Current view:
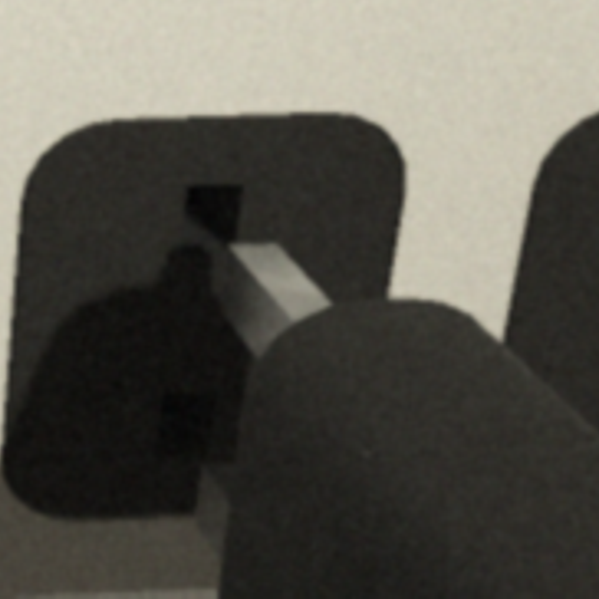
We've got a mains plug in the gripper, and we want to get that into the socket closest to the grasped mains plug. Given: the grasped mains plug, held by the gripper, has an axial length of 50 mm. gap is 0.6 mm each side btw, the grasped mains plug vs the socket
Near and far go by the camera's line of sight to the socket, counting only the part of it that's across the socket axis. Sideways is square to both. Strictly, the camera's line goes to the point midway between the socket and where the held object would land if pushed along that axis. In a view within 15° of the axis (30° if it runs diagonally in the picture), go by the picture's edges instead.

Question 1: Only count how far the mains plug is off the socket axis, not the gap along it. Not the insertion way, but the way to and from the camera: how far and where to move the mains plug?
1 mm closer to the camera
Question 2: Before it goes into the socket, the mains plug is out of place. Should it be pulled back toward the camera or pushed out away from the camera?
Pulled back
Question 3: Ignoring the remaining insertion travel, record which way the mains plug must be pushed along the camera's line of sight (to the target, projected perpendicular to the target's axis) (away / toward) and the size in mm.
Toward, 1 mm
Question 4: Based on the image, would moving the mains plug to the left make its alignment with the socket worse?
Yes
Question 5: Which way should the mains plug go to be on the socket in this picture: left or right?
right
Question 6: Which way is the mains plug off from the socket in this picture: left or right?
left
